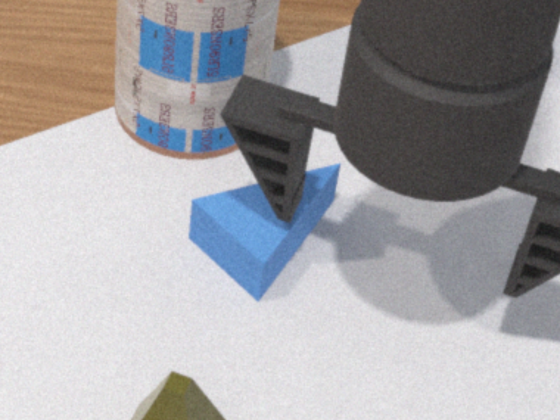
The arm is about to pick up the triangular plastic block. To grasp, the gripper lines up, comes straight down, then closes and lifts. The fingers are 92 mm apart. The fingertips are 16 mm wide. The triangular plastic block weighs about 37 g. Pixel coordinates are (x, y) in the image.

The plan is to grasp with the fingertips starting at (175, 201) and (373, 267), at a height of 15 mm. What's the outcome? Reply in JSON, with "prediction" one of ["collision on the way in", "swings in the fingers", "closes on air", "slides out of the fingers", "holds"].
{"prediction": "holds"}
